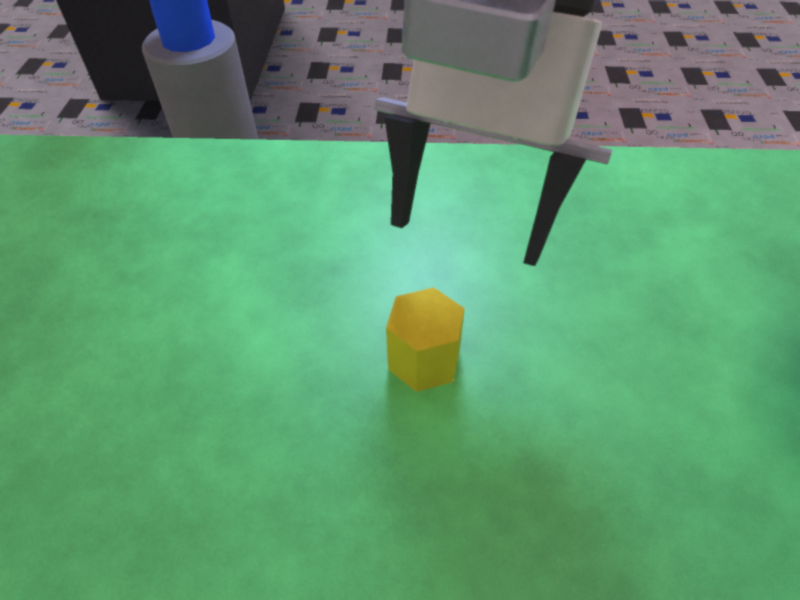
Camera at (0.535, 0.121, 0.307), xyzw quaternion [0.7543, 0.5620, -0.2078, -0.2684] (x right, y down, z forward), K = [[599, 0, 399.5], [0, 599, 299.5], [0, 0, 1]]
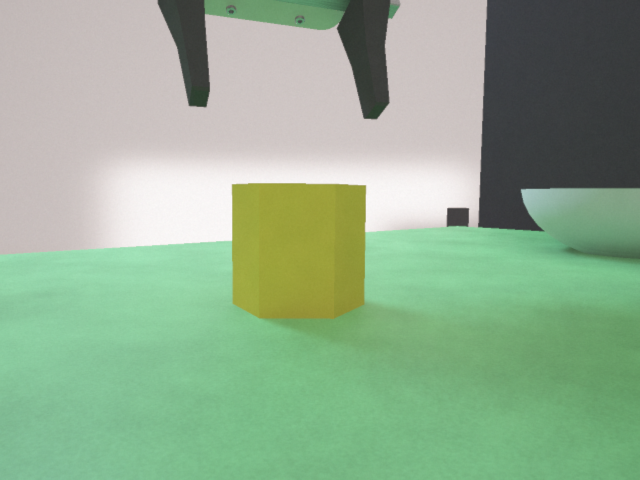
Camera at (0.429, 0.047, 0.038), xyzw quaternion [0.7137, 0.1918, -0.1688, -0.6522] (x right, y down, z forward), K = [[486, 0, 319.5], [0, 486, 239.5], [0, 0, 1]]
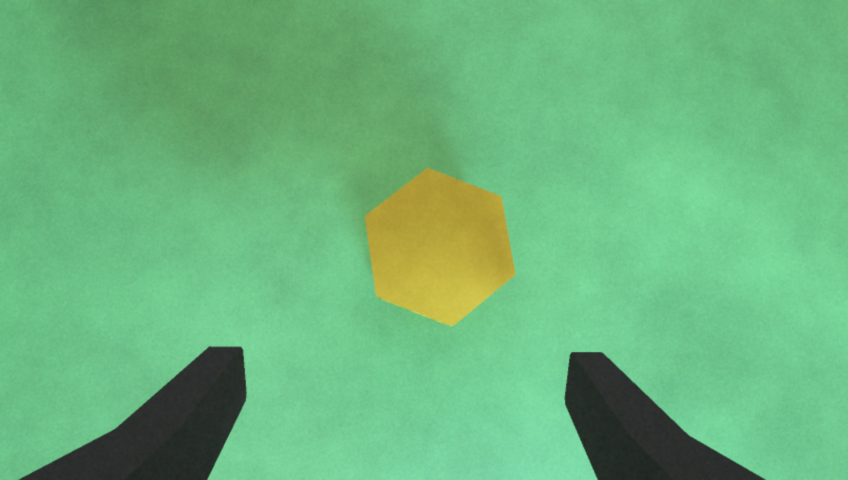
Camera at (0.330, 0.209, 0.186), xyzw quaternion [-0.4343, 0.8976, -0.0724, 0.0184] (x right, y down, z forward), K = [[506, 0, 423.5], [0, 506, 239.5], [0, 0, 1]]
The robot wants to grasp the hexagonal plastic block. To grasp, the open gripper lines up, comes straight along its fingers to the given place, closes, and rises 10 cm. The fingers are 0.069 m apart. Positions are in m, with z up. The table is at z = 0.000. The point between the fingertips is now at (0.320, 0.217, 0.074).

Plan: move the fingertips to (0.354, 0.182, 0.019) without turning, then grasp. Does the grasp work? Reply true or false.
true

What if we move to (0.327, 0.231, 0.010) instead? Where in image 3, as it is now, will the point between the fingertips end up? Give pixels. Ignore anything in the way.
(362, 362)

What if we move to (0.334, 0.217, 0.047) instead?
(375, 320)
